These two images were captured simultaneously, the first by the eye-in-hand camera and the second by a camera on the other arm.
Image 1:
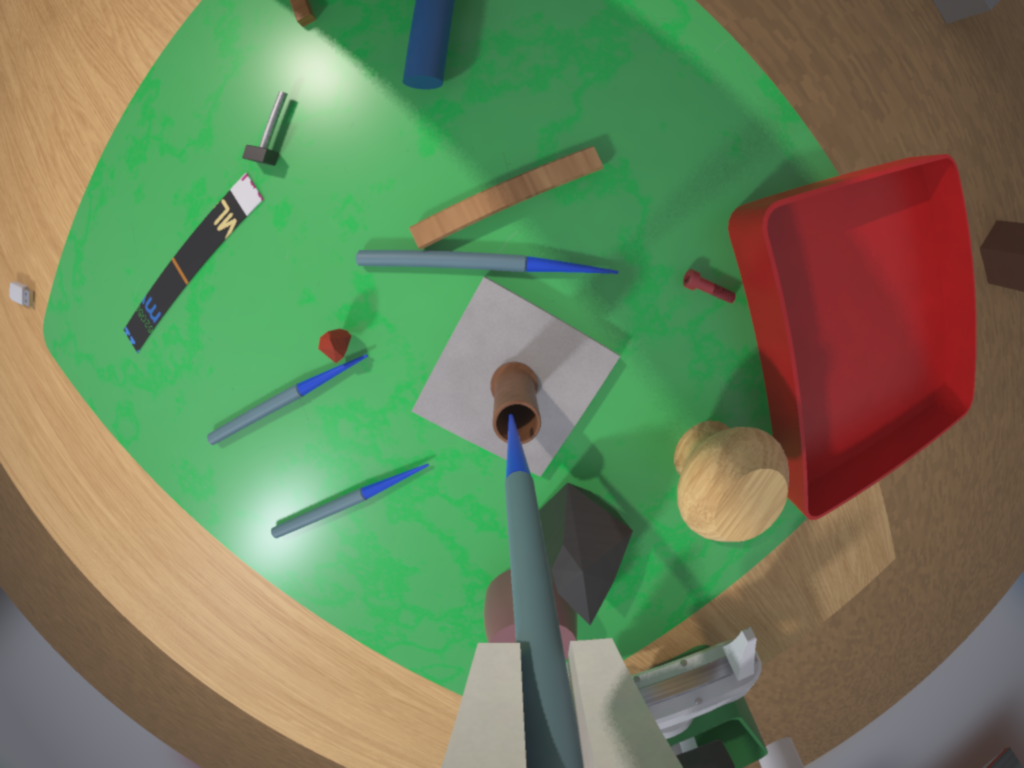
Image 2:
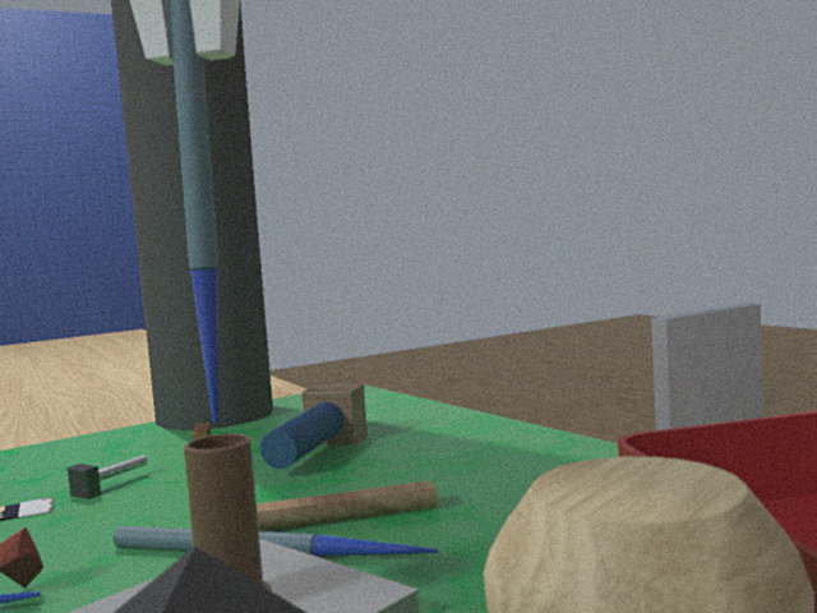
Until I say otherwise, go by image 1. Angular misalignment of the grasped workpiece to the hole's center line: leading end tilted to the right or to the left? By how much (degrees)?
2 deg left
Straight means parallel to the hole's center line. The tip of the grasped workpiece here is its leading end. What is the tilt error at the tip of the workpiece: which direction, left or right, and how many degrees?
Left, 2°
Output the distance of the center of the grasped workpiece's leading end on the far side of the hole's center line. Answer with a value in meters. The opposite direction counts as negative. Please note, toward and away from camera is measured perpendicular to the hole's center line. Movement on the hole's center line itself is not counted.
-0.0046
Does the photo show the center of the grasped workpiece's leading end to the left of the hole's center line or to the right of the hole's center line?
left
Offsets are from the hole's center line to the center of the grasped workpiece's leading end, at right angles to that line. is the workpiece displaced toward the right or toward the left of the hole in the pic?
toward the left
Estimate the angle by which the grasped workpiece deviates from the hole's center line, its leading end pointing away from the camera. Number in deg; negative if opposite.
-2
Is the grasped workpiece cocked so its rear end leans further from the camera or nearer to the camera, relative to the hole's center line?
further
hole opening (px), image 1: [516, 423]
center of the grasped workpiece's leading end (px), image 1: [511, 416]
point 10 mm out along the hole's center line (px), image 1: [517, 435]
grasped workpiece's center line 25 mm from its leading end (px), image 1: [515, 451]
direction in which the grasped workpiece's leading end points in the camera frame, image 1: [-0.05, -0.35, 0.94]
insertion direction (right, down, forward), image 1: [-0.02, -0.32, 0.95]
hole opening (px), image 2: [217, 441]
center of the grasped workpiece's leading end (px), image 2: [215, 421]
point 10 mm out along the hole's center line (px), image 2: [213, 404]
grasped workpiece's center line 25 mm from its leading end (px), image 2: [208, 329]
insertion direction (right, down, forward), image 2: [0.07, 0.99, 0.10]
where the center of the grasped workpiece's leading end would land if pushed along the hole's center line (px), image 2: [217, 437]
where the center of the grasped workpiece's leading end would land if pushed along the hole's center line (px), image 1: [510, 411]
